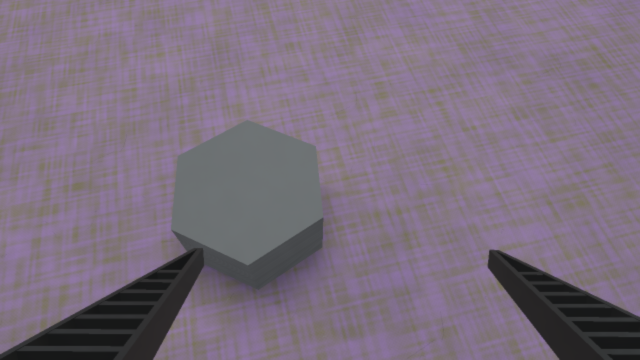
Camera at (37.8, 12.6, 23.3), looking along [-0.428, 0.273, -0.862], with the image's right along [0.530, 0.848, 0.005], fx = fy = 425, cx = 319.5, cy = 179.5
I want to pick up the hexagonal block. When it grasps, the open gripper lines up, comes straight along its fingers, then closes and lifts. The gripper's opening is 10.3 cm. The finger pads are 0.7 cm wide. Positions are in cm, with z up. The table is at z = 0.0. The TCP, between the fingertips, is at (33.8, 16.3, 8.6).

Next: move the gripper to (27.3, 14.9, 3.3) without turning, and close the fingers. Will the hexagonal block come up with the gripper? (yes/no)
yes
